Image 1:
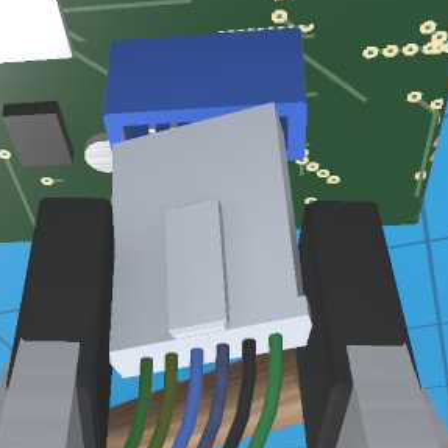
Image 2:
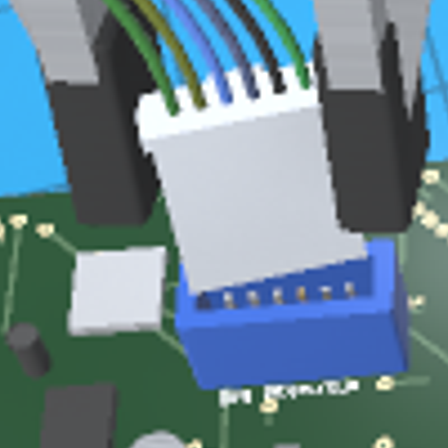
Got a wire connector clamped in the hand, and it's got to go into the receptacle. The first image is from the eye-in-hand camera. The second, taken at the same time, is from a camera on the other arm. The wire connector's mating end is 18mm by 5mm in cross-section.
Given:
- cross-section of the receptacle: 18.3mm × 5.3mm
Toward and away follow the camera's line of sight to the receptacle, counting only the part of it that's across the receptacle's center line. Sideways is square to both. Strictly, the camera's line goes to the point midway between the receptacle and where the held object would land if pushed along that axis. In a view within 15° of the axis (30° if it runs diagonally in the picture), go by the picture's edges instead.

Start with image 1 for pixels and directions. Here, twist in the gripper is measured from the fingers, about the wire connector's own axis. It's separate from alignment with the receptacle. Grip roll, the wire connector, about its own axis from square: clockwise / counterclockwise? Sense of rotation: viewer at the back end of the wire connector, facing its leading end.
Counterclockwise
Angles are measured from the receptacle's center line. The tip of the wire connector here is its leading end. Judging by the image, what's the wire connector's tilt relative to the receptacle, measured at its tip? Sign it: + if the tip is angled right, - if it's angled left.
-3°
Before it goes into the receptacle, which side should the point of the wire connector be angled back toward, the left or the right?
It should be angled back toward the right.
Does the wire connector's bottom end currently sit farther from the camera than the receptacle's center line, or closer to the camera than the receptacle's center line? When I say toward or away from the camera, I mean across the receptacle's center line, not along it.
Closer
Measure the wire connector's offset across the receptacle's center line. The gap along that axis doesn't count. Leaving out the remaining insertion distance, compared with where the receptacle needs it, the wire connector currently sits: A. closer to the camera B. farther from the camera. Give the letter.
A
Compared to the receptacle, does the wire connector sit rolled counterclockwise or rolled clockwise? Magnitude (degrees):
Counterclockwise, 12 deg
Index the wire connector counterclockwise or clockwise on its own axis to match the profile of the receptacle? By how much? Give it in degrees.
Clockwise, 12 deg
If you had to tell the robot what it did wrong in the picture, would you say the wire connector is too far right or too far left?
I'd say it's too far left.
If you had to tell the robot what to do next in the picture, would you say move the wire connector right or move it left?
I'd say move it right.
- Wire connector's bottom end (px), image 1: (197,137)
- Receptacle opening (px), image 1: (206,137)
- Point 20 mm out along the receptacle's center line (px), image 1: (204,287)
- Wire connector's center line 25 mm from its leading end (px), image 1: (209,334)
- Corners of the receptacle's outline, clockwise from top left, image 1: (122,126), (288,115), (288,149), (130,158)
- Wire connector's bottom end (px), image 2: (276,257)
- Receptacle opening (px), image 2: (285,283)
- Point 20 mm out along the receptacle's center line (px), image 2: (248,167)
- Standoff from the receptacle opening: 1.8 mm
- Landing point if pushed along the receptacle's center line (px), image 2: (279,267)
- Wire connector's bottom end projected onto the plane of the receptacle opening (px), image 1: (198,124)
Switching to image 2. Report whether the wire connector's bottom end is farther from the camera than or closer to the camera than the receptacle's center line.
Farther
